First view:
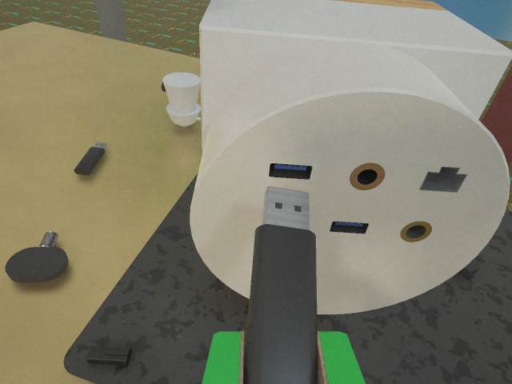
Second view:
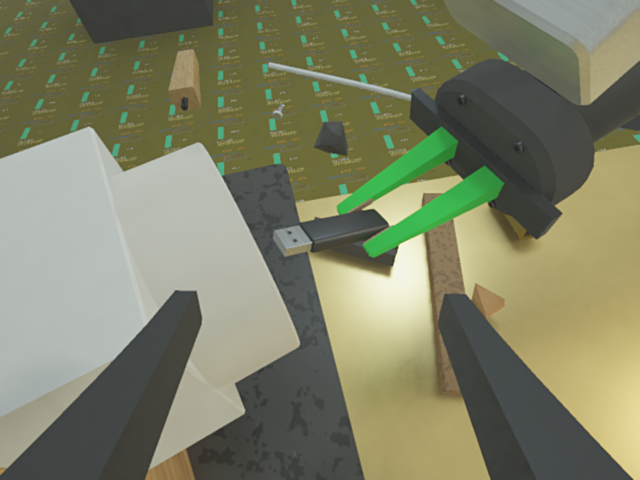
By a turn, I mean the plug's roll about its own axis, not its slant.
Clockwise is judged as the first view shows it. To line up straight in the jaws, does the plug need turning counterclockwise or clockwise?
counterclockwise
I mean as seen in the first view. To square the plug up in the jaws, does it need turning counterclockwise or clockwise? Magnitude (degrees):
counterclockwise, 11°
